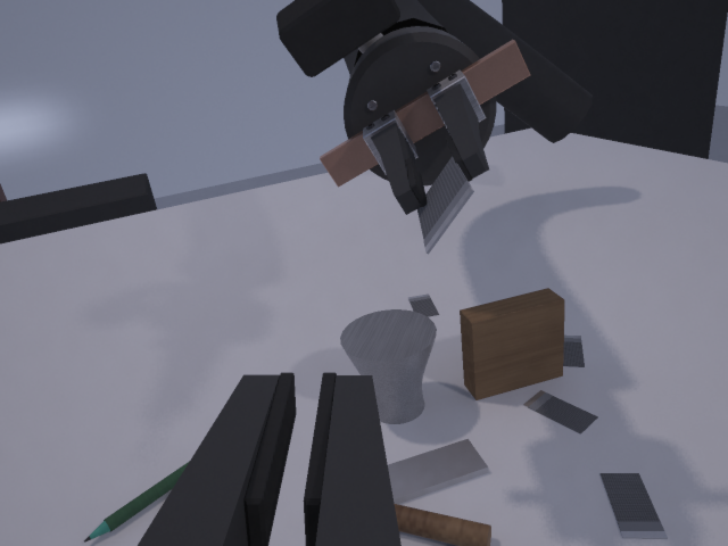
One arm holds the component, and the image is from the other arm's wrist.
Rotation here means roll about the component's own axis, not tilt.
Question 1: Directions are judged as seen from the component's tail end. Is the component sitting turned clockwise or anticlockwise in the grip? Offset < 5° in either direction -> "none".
Clockwise
